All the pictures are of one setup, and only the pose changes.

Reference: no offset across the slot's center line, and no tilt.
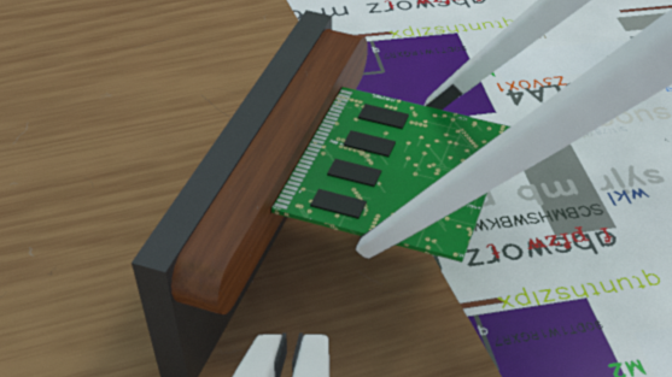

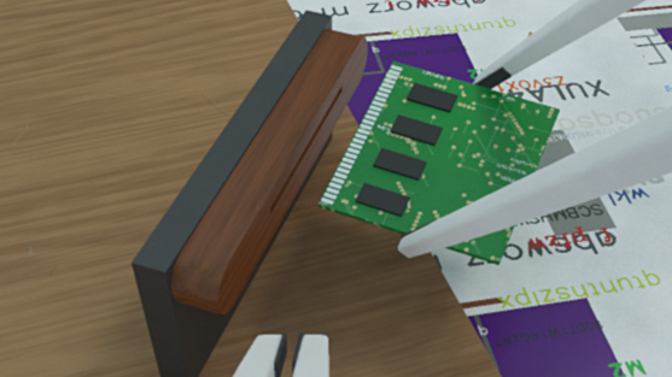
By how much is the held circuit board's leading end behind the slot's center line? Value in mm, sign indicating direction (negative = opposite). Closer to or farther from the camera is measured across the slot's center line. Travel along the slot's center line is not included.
8.9

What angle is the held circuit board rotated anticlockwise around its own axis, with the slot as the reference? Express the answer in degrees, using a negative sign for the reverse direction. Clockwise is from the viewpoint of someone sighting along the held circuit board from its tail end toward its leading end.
12

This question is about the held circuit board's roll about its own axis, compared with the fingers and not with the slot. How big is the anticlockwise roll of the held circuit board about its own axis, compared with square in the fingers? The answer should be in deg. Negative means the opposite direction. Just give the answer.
0

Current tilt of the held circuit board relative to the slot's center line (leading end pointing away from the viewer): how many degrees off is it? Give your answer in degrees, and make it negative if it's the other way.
2

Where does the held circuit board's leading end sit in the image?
(357, 130)

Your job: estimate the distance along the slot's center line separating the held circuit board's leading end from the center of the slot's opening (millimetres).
11.5

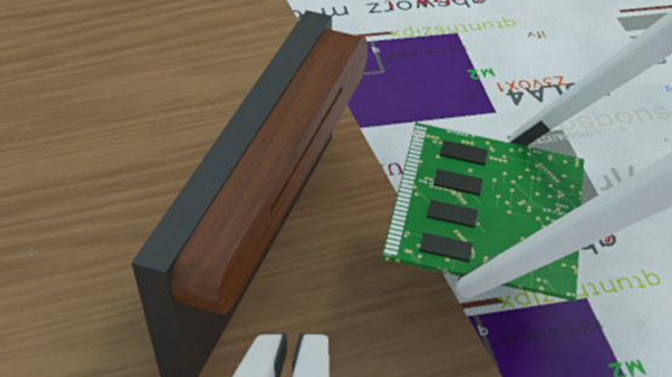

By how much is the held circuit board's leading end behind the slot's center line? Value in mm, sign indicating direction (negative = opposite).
4.5

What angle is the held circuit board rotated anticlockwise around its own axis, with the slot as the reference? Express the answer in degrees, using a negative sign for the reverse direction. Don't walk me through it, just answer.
0

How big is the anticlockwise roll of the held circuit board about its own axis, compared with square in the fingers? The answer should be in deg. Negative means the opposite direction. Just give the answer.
0

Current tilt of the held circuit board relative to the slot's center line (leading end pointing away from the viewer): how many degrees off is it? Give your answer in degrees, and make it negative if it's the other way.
-9

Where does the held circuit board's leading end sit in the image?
(399, 185)

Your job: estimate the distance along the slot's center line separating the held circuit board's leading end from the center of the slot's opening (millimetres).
29.4

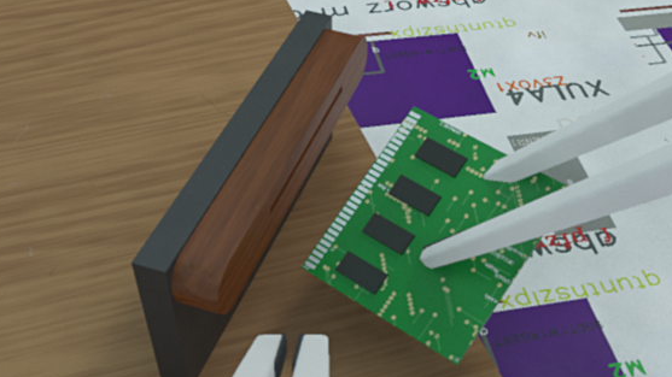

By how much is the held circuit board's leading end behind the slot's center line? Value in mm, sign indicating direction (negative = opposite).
0.5

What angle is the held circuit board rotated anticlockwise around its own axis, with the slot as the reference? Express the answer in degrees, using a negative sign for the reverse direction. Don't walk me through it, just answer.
27

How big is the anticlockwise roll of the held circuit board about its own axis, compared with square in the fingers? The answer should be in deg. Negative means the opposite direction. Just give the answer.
28

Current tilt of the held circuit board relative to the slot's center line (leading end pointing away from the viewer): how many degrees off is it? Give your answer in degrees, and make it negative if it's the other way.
13

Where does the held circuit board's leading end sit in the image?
(358, 186)

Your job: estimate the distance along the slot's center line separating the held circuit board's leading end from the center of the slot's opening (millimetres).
17.9

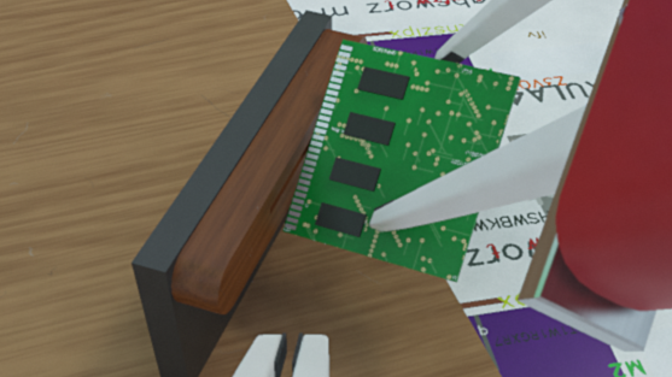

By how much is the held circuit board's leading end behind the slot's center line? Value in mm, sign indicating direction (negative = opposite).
-2.0

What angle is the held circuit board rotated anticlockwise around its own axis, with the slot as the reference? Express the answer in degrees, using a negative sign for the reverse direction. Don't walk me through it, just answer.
38

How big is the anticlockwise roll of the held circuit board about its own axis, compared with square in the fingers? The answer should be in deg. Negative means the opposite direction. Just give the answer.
11

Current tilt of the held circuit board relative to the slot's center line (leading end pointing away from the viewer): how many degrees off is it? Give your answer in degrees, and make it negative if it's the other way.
10

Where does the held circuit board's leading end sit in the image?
(313, 135)

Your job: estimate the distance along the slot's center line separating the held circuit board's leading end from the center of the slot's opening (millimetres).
1.3

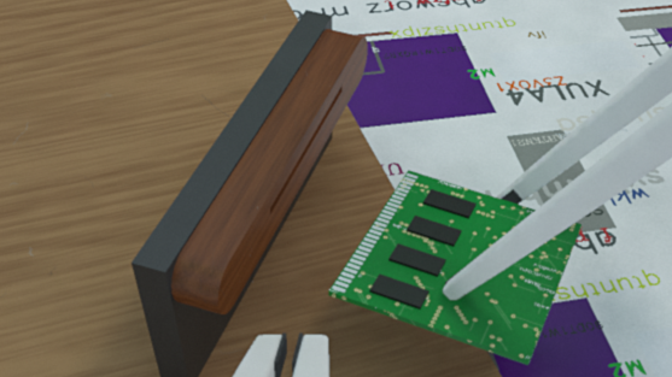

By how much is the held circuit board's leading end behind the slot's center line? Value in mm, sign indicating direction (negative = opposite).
-10.3

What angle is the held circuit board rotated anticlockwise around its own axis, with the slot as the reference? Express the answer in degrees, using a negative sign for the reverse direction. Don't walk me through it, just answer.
-5

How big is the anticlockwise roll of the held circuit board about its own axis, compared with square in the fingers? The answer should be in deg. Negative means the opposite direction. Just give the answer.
13

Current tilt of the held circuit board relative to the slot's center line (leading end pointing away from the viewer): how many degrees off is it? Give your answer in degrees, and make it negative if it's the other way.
3

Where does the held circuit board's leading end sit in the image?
(371, 227)

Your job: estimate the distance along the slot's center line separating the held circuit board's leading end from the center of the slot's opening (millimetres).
27.0

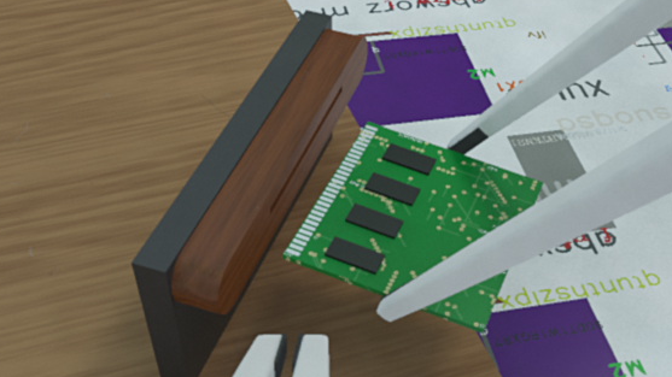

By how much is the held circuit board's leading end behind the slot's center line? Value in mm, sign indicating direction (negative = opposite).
-18.1

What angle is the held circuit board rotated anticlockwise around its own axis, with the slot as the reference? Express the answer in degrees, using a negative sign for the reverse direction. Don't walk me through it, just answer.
0

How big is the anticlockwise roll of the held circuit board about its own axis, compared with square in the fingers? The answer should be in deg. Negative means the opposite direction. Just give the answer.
0

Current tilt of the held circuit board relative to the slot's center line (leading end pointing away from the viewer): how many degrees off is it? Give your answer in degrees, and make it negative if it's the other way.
-1

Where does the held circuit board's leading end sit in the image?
(327, 185)

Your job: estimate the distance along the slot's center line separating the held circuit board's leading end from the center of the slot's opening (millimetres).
13.4

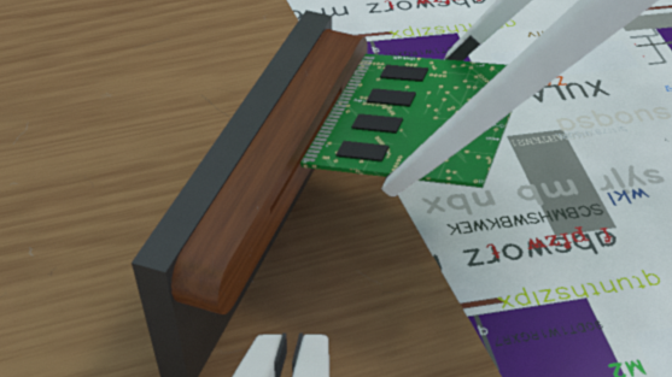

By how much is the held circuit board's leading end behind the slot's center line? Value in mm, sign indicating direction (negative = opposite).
17.9

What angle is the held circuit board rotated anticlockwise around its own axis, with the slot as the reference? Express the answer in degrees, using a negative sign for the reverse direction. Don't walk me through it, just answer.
0

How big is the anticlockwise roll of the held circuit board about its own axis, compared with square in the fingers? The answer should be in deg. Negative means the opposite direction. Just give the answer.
0

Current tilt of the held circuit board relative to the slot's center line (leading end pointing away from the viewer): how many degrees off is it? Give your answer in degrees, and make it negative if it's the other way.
7

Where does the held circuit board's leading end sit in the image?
(335, 106)

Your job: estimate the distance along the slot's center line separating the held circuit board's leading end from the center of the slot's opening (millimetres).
0.5
